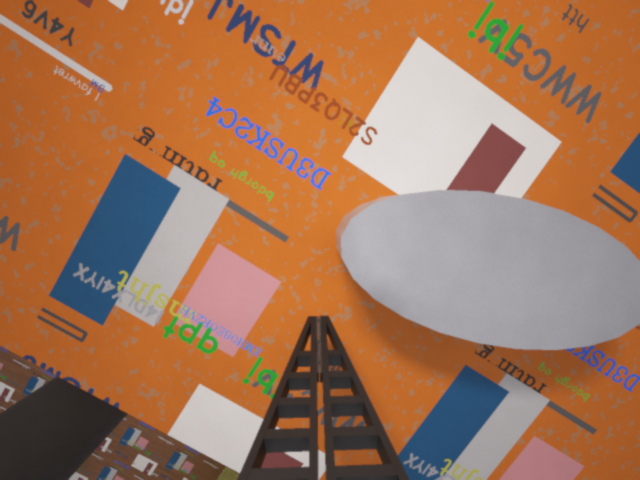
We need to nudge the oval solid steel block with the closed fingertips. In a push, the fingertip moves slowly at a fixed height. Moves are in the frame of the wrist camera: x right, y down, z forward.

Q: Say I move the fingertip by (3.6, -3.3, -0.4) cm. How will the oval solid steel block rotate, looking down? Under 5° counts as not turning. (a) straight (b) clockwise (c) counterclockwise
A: b
